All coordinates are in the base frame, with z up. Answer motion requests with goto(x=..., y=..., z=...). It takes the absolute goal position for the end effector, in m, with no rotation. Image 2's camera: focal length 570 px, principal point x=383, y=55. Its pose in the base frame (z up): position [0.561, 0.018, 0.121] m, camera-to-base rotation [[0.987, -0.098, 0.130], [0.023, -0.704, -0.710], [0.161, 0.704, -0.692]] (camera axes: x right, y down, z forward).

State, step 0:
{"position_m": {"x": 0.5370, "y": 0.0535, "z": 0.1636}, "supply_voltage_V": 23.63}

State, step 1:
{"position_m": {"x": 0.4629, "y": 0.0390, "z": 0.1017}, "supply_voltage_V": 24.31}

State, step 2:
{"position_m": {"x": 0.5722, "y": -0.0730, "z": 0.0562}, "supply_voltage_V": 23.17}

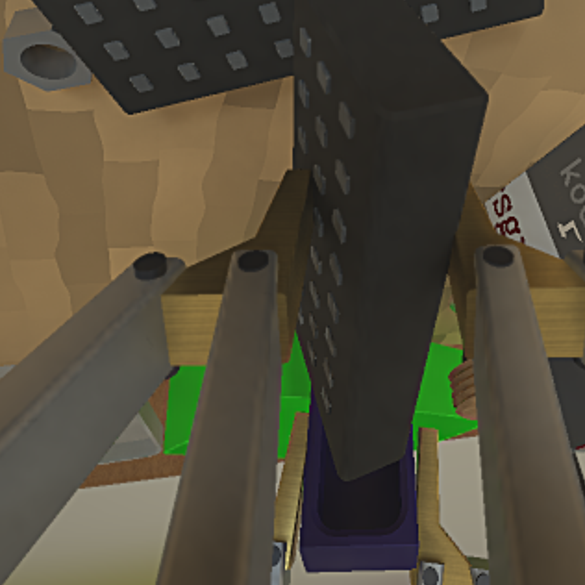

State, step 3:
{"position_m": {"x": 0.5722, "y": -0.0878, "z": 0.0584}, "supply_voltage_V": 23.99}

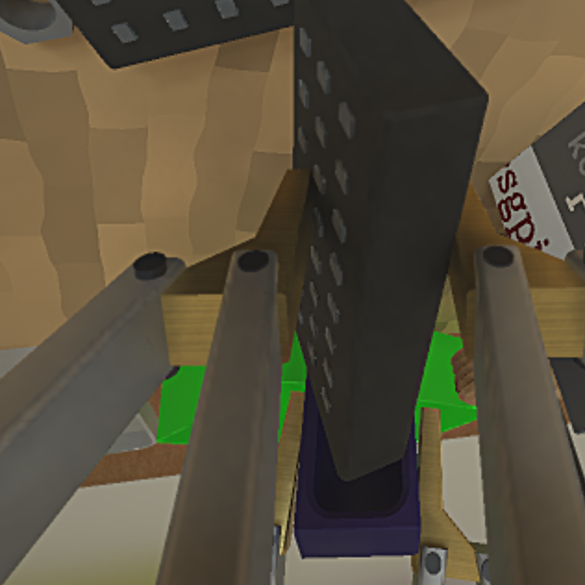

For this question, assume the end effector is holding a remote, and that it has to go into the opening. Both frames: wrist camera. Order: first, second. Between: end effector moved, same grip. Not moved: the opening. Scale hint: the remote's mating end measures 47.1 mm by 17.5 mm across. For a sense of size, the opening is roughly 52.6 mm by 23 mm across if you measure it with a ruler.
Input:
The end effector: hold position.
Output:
goto(x=0.5722, y=-0.0878, z=0.0584)

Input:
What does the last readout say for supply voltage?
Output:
23.99 V

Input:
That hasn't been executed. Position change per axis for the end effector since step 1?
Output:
{"x": 0.1093, "y": -0.1268, "z": -0.0433}
